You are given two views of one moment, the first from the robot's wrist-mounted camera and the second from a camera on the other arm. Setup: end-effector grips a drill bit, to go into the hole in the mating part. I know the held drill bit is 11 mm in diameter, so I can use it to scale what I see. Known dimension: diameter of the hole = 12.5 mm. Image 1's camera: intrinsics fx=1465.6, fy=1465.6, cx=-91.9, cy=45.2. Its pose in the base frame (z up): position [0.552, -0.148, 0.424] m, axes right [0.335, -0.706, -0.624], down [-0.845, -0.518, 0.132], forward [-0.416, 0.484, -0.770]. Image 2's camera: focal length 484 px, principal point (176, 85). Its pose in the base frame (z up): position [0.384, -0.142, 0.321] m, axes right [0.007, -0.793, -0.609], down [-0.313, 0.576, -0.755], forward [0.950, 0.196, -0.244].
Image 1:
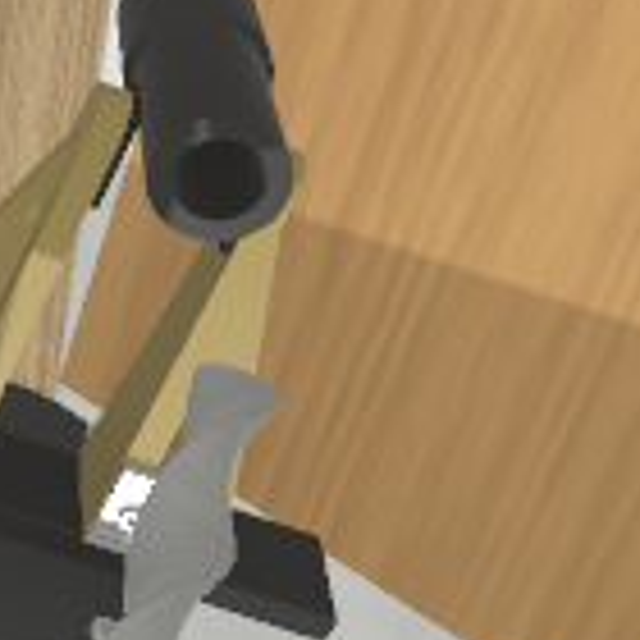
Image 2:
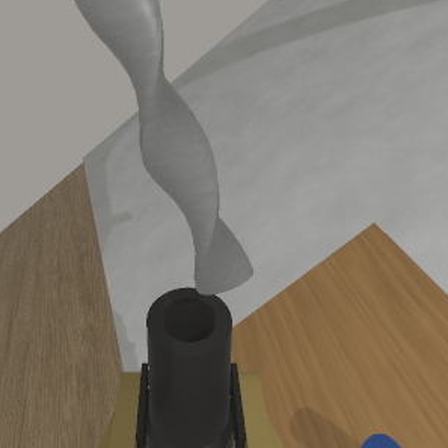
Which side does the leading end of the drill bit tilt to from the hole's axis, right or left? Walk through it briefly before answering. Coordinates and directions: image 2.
Leading end at (225, 280)
30 mm back along its center line: (173, 144)
If it were straight, that would be at (229, 129)
The difference has a component of 56.3 px left
At about 6.32 px/mm, that's 56.3 / 6.32 = 8.9 mm
Its back end leans asin(8.9 / 30) = 17° that way, so its leading end points right
Answer: right
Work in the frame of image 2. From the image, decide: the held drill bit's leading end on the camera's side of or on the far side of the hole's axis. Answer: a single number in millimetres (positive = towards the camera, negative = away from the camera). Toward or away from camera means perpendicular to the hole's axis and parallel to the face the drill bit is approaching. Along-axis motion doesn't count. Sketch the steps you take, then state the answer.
Image 2: leading end at (225, 280), hole at (189, 318)
Image 1: leading end at (238, 385), hole at (219, 180)
Let g be the gap along the axis, d the offset away from image 2's camera, and s the offset to the right in image 2
s ≈ 7.1 mm
In image 2 it looks 6.3 mm out along the axis: 0.7 g + 0.71 d - 0.03 s = 6.3
In image 1 it looks 24.8 mm out along the axis: 0.53 g - 0.67 d + 0.52 s = 24.8
Solving: g = 22.9 mm, d = -13.4 mm
Answer: +13.4
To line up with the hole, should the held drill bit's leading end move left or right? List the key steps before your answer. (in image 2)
Leading end at (225, 280), hole at (189, 318)
Gap along the axis ≈ 23.0 mm
Pushed straight in, it lands at (222, 374)
Its miss has a component of 33.6 px right
Scale that way ≈ 4.76 px/mm
Offset = 33.6 / 4.76 = 7.1 mm
Answer: left
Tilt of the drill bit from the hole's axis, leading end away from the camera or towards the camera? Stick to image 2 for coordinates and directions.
away
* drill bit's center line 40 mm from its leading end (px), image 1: (157, 619)
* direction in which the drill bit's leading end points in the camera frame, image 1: [0.39, -0.38, 0.84]
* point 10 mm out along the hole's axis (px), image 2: (189, 283)
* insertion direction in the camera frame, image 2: [0.01, 0.94, 0.34]
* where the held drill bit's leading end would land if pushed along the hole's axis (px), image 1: (218, 275)
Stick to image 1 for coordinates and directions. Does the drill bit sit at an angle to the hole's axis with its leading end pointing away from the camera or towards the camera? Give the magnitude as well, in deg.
away, 6°
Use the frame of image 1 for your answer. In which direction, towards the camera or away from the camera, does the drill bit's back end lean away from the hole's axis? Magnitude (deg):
towards, 6°
